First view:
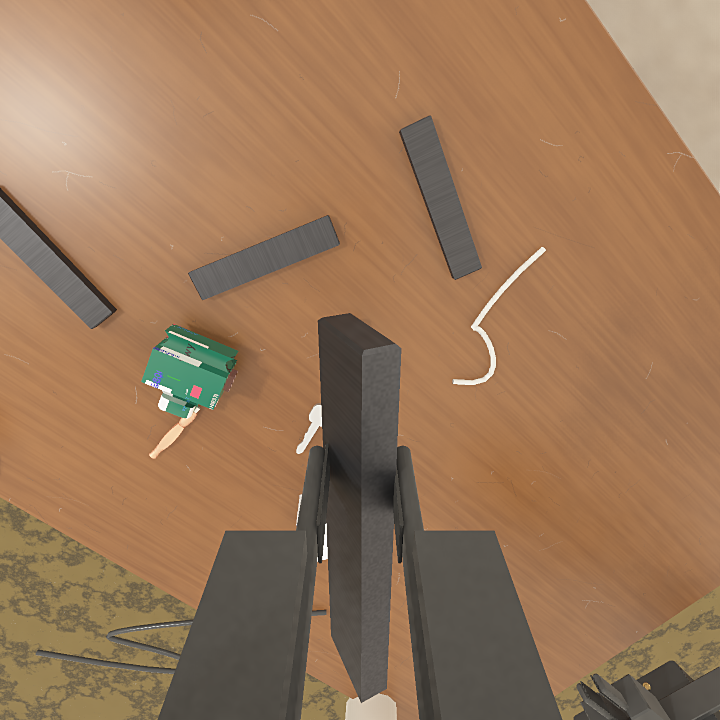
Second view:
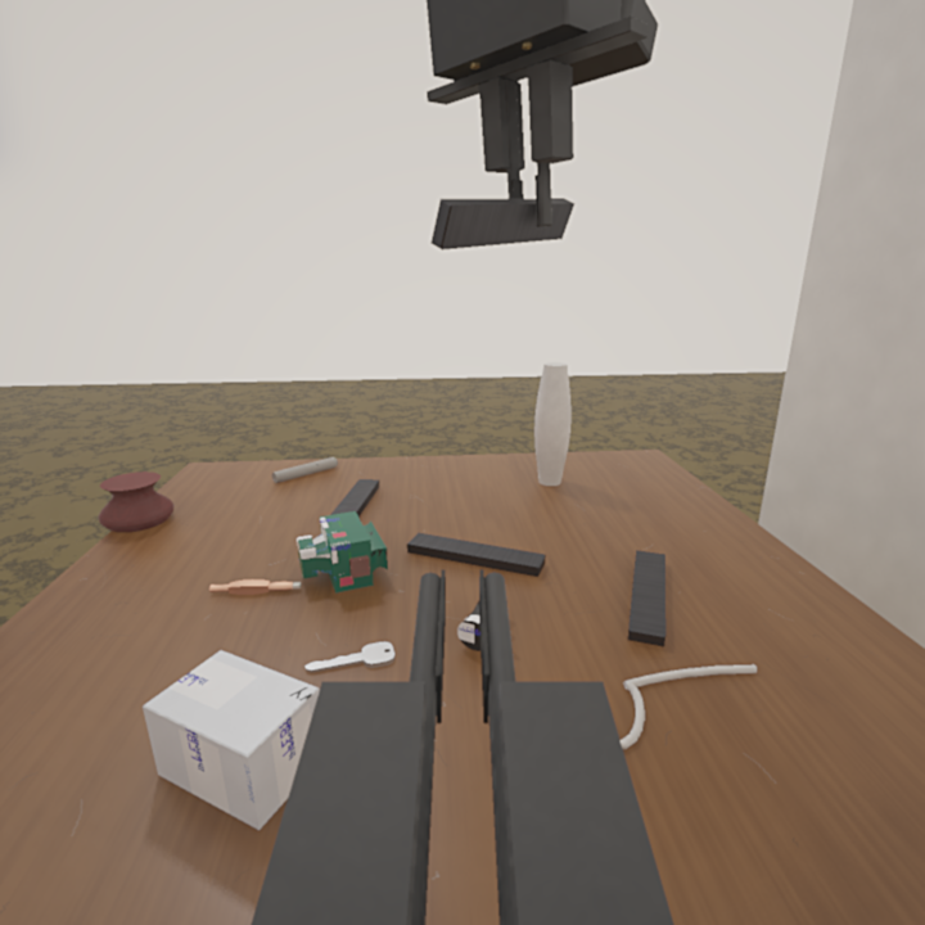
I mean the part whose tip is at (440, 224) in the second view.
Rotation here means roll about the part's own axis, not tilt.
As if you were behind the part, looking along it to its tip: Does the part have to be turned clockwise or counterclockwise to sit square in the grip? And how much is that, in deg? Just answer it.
Clockwise, 26.6 degrees
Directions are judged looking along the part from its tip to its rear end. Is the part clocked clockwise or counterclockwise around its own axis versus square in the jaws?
Clockwise
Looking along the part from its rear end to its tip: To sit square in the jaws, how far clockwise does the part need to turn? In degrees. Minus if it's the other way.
+26.6
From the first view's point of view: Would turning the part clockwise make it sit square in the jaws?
Yes
